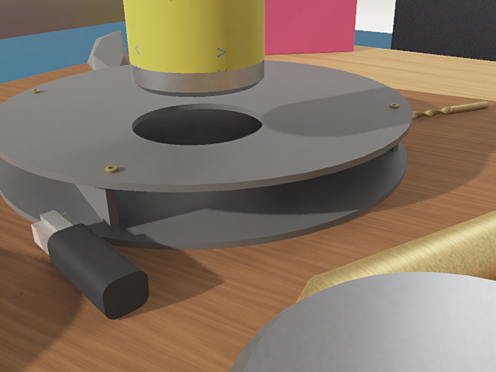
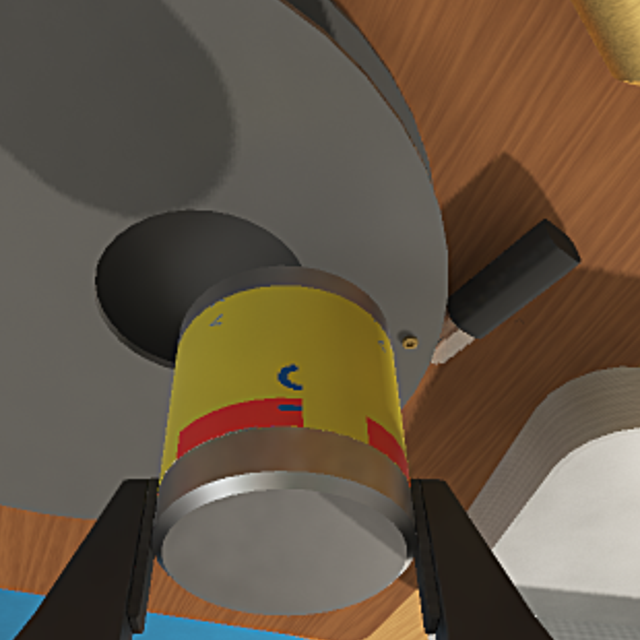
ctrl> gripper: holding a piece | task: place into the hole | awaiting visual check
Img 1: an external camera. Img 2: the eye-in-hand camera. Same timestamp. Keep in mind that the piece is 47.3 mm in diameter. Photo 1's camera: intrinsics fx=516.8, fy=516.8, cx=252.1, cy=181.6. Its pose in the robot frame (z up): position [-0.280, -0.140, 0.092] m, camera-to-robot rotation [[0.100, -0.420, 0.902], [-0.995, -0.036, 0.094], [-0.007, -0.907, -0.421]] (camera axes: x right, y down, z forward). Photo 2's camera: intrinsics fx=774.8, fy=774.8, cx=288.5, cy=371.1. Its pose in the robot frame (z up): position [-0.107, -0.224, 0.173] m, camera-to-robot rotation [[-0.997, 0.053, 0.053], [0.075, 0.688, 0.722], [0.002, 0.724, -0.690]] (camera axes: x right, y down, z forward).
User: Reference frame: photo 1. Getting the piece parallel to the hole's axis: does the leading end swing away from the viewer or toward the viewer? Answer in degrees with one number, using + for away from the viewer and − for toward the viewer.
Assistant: 0
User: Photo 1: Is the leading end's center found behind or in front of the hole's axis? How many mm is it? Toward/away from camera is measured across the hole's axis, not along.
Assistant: 22.1 mm in front
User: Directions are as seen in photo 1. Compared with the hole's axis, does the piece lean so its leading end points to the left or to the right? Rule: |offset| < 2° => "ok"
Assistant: ok
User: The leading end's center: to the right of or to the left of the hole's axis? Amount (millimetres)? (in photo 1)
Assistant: 1.2 mm right
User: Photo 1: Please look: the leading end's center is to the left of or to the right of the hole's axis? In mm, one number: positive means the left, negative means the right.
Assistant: -1.2
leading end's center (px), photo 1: (199, 80)
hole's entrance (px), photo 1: (198, 122)
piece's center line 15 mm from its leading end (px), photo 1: (196, 38)
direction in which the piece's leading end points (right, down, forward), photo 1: [0.01, 0.91, 0.42]
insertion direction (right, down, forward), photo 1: [0.01, 0.91, 0.42]
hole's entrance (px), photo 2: (202, 300)
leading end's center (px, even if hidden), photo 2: (285, 342)
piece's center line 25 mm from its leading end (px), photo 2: (284, 427)
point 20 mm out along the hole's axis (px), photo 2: (196, 356)
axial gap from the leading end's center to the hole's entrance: 22.8 mm
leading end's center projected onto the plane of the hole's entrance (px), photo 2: (285, 277)
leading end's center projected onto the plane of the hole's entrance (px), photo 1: (202, 140)
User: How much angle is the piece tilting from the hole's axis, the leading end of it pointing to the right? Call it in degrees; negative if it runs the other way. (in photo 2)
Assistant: 0
